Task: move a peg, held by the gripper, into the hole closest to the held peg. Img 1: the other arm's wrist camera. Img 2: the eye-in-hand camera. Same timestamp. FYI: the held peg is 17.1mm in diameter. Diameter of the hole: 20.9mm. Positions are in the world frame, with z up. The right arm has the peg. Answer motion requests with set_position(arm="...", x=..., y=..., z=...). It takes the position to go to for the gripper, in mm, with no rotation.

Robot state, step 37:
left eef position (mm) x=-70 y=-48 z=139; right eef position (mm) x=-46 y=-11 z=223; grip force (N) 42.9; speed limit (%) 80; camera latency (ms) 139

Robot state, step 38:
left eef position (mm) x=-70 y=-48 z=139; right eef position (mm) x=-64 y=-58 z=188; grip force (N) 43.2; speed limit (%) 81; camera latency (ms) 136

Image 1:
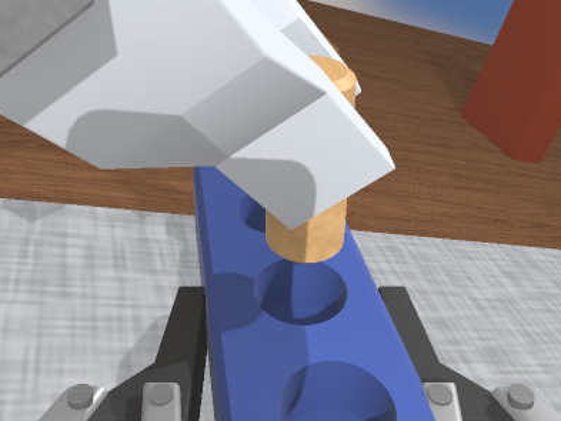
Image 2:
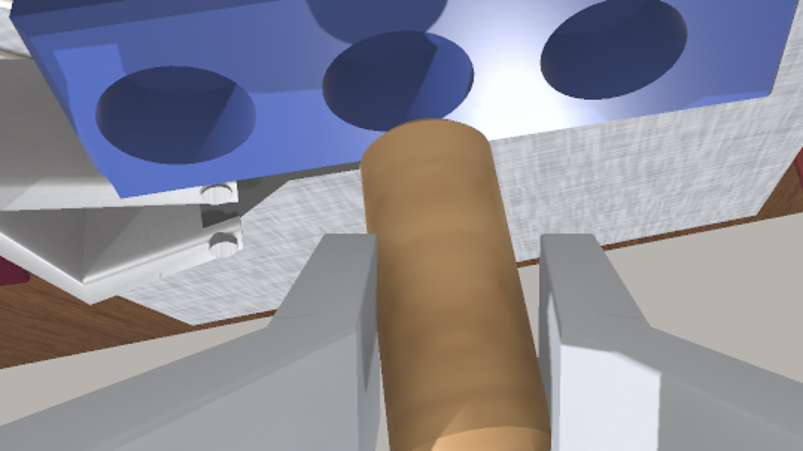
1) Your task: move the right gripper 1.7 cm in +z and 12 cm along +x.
set_position(arm="right", x=56, y=-58, z=205)
